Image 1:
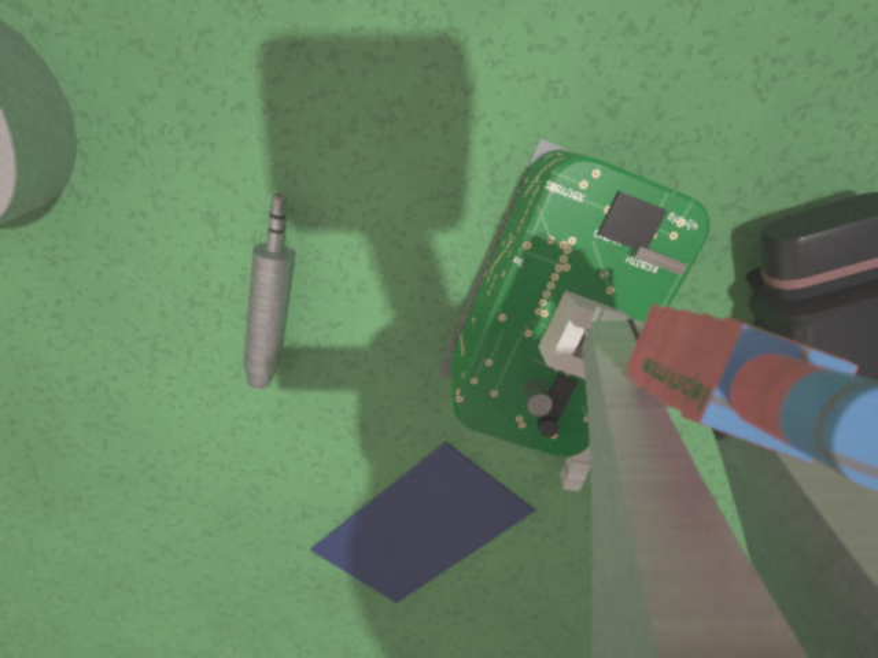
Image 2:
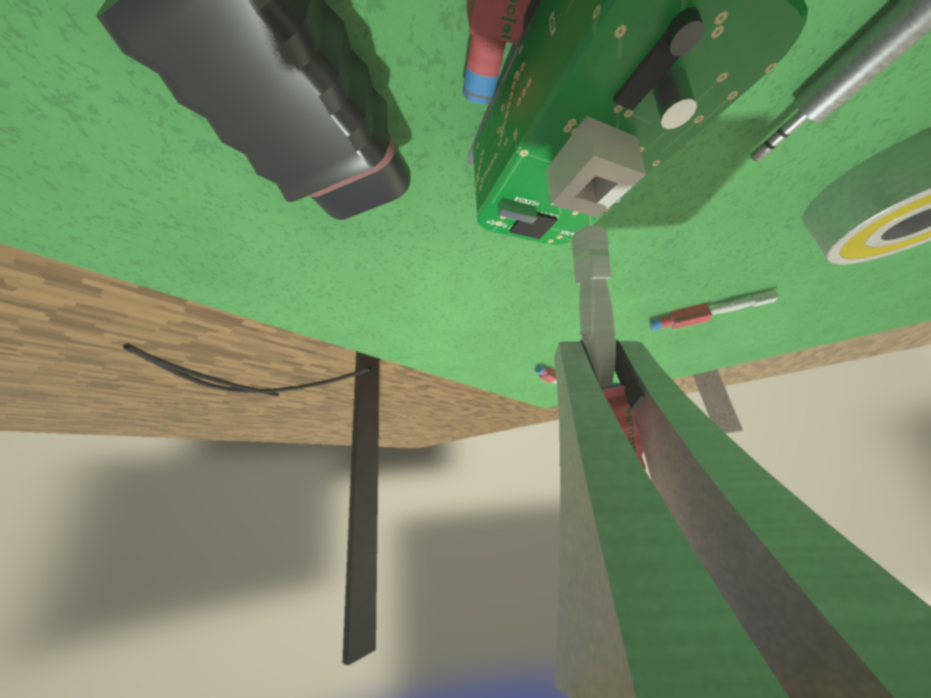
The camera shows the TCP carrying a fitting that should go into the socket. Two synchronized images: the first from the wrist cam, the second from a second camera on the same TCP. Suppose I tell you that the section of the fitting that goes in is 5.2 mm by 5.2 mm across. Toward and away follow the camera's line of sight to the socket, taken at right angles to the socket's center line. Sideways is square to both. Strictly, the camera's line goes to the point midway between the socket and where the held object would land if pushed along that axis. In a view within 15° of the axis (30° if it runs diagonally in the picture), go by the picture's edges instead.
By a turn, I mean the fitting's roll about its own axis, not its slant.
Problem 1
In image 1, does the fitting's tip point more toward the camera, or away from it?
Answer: away
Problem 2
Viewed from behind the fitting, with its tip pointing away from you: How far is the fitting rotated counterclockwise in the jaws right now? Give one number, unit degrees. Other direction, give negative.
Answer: -20
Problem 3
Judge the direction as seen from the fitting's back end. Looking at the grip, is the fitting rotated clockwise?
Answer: yes
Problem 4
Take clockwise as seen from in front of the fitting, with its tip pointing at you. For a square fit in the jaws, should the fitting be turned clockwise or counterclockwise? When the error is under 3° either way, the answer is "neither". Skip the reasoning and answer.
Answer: clockwise
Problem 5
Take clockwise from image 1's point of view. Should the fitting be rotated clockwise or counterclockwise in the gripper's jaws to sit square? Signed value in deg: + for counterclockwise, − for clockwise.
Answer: 20
